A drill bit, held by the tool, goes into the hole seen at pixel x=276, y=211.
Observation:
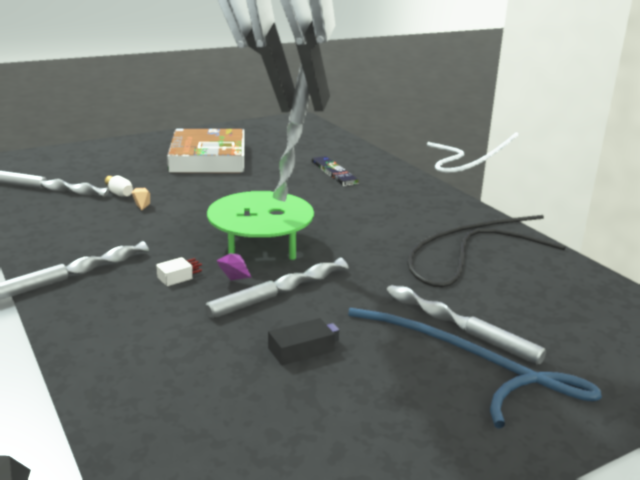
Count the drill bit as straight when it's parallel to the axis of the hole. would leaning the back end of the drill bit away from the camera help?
yes
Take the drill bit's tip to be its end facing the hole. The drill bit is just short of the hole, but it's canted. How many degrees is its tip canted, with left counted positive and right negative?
+11°
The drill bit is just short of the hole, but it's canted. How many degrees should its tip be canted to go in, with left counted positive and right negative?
-11°
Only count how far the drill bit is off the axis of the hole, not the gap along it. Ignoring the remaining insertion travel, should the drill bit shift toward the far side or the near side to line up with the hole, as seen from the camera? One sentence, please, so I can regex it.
It should shift toward the far side.
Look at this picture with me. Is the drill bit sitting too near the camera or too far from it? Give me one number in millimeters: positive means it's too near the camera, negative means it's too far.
+9 mm
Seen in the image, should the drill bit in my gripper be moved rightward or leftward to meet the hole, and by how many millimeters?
Leftward, 2 mm
